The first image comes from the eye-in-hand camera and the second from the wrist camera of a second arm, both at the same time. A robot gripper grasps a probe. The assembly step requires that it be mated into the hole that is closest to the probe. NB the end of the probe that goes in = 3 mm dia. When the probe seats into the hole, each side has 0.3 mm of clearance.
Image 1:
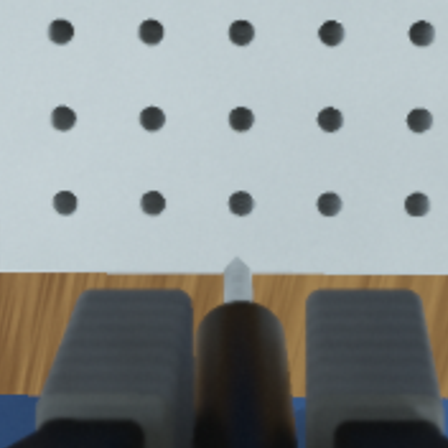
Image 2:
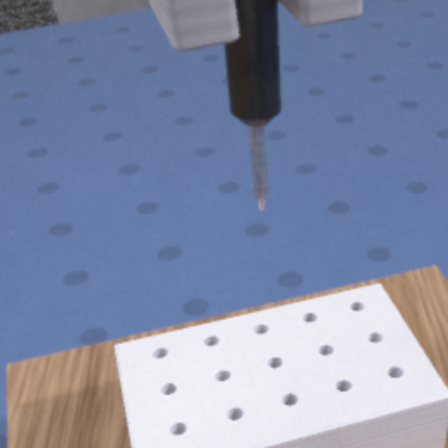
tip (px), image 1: (236, 257)
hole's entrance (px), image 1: (241, 119)
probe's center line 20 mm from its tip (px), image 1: (240, 349)
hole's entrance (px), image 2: (274, 362)
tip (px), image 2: (261, 210)
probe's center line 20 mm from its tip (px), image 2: (255, 101)
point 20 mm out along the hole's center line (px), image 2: (267, 293)
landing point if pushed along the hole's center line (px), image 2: (278, 367)
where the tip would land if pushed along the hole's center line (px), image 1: (243, 133)
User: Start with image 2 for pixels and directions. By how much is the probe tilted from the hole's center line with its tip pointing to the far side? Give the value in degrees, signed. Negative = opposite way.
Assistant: 0
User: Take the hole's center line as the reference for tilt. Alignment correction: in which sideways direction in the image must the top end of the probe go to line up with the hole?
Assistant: Left
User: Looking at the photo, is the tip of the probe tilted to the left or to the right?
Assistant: To the left.
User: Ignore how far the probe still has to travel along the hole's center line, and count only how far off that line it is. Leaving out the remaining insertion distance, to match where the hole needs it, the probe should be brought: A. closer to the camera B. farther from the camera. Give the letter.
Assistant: B
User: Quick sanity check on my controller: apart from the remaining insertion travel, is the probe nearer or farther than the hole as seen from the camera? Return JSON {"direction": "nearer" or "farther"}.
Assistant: {"direction": "nearer"}
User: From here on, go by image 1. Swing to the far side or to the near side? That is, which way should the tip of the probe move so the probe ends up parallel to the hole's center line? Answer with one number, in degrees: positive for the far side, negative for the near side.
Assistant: 0
